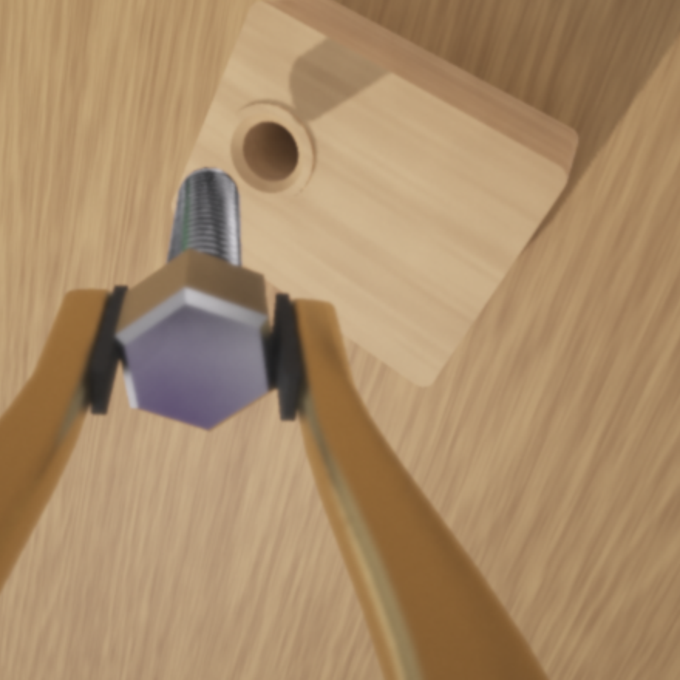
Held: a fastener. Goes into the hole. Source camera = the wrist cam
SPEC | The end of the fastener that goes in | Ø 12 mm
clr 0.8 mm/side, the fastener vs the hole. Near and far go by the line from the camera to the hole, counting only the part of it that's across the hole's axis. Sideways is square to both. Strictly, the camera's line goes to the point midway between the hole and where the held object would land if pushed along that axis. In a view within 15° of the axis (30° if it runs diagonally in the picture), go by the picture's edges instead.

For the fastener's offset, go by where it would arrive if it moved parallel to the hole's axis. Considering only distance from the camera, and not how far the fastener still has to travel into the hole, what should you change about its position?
Move it closer to the camera
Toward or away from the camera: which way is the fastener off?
Away from the camera
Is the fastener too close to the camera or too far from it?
Too far
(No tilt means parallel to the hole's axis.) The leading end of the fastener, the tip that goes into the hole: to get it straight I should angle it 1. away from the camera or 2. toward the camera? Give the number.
2
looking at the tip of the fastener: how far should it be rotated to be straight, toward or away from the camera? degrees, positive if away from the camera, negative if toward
-22.9°
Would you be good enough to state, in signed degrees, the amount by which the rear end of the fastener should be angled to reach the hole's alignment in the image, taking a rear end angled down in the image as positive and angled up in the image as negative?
-20.1°
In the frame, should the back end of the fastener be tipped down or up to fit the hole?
up
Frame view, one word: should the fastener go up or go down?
up
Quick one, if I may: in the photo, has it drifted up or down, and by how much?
Down, 1.8 mm
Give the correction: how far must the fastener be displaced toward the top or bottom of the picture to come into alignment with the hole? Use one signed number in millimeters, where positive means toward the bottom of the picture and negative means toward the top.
-1.8 mm
